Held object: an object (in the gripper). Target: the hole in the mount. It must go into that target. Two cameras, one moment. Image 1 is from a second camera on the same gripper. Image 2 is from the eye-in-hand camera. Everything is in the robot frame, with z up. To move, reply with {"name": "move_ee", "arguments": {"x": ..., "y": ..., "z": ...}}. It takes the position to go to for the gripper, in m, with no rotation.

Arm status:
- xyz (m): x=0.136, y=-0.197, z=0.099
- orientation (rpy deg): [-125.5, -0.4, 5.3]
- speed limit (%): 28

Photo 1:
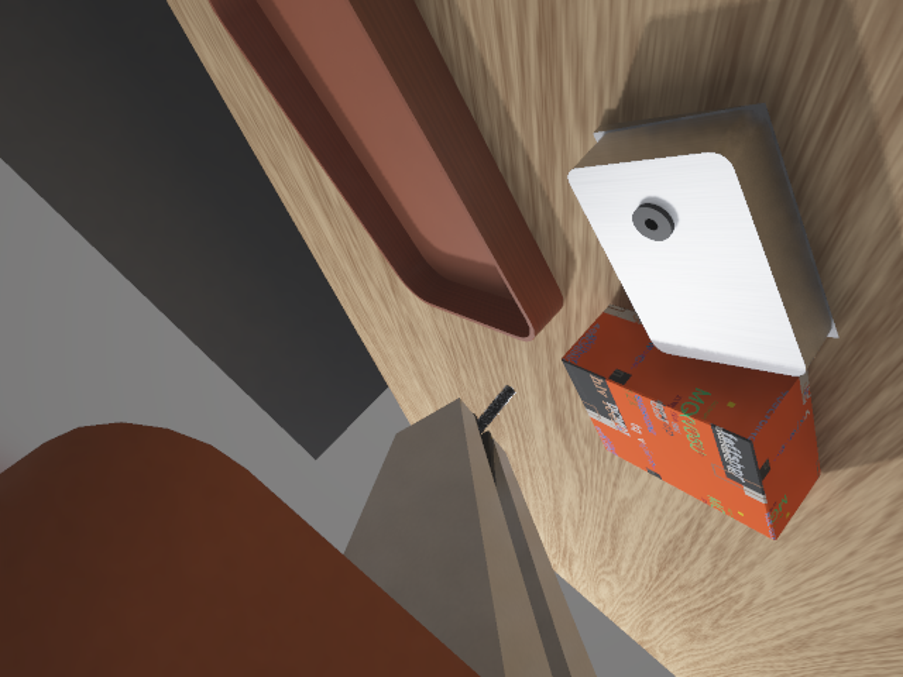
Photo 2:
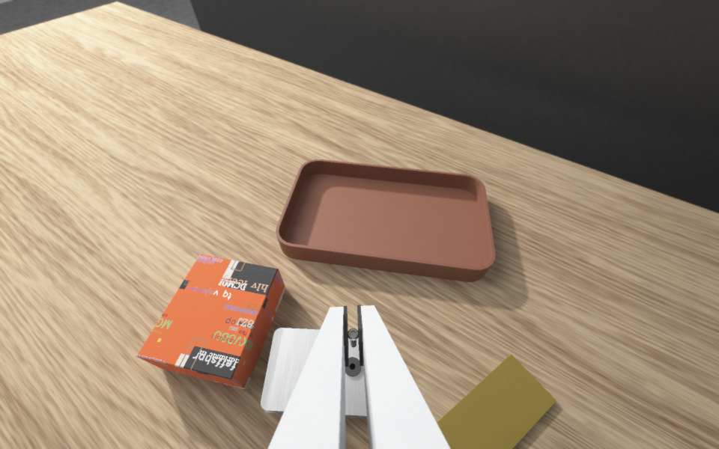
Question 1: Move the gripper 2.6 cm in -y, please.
{"name": "move_ee", "arguments": {"x": 0.136, "y": -0.223, "z": 0.099}}

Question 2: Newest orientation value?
[-125.5, -0.4, 5.3]
